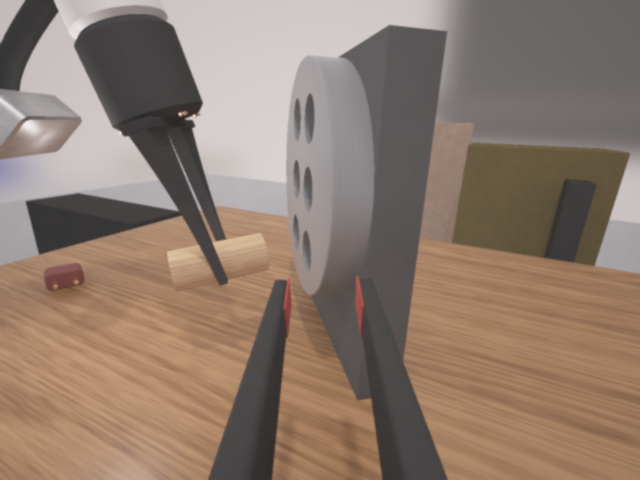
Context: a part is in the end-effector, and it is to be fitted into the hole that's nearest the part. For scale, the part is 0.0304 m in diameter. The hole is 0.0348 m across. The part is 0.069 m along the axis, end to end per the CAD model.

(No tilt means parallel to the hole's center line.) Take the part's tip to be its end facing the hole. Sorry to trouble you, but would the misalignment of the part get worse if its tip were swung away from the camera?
Yes
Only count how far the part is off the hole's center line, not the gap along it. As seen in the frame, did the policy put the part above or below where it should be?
Above
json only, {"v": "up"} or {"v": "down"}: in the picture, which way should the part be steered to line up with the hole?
{"v": "down"}
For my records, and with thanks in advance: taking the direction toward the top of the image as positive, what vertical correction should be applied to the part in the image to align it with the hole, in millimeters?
-1.8 mm
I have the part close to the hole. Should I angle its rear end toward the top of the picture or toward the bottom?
Top
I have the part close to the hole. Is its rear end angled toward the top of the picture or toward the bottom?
Bottom
